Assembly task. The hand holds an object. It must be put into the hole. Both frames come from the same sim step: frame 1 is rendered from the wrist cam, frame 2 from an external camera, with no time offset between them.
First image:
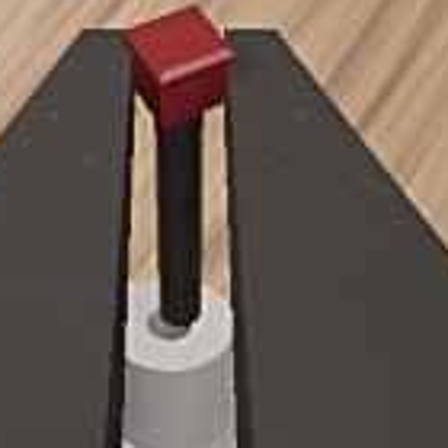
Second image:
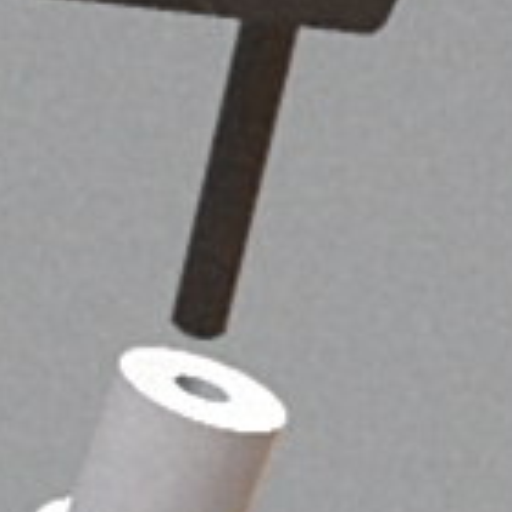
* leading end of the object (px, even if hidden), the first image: (180, 312)
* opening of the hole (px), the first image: (170, 323)
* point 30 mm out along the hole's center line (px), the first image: (168, 96)
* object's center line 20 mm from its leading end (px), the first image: (179, 183)
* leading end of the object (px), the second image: (197, 330)
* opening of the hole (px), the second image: (202, 388)
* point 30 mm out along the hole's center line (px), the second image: (343, 12)
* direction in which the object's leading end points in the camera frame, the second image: [-0.22, 0.85, 0.48]
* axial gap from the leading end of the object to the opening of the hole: 5 mm
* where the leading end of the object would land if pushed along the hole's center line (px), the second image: (174, 391)
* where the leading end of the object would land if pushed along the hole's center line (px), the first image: (180, 346)
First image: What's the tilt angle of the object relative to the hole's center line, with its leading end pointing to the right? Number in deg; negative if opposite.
0
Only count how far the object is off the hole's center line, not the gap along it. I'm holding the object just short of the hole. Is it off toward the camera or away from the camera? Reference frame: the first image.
It's off toward the camera.
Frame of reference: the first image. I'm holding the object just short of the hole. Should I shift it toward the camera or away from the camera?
I should shift it away from the camera.
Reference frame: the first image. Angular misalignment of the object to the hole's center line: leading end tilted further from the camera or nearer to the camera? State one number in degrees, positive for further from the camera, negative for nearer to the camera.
8
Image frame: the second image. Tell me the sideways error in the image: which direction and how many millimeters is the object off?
Left, 2 mm
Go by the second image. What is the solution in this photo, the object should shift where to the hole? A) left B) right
B
